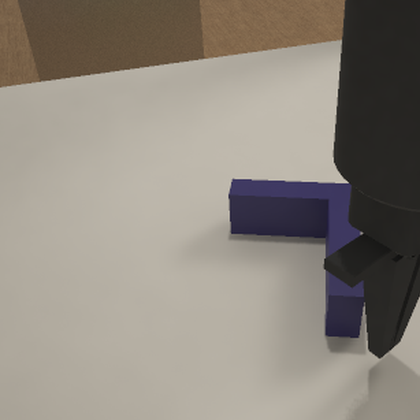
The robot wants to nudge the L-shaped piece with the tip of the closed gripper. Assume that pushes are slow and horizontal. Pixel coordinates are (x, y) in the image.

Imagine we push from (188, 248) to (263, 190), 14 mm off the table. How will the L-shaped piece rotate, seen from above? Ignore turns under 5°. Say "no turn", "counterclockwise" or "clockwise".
clockwise
